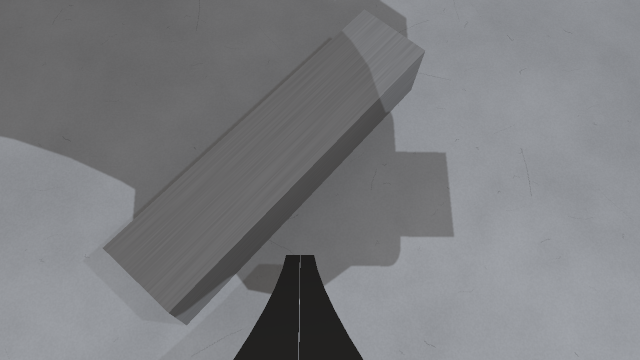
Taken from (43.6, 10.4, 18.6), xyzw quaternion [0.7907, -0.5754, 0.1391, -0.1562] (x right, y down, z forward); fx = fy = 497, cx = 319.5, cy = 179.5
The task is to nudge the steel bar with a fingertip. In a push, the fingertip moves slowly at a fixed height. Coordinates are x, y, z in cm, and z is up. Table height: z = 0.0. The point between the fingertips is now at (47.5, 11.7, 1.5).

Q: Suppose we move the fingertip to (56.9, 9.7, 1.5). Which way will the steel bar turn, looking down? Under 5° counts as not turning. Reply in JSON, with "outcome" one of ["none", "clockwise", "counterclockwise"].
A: {"outcome": "none"}
